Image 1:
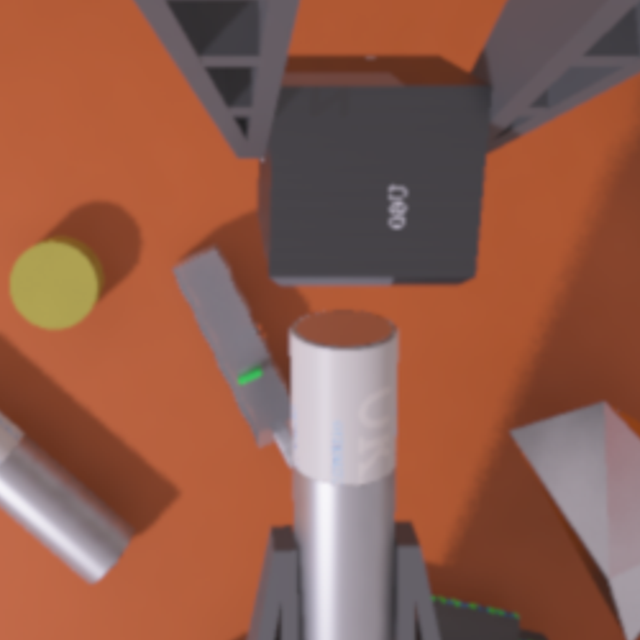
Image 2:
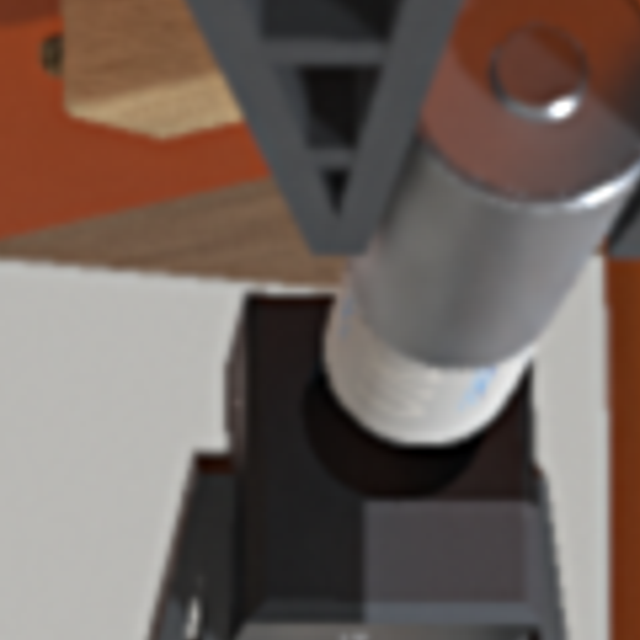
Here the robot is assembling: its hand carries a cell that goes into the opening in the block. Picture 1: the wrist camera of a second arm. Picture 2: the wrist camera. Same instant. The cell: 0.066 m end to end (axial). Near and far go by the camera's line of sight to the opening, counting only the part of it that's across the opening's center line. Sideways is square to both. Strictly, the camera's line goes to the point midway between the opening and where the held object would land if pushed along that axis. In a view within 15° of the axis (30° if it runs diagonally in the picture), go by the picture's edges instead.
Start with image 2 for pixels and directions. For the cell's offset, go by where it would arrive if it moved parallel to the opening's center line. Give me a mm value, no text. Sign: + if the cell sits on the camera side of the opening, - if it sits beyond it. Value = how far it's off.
-1.8
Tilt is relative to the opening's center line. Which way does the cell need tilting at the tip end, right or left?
Left
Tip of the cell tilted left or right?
Right
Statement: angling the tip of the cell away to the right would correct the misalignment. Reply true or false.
false
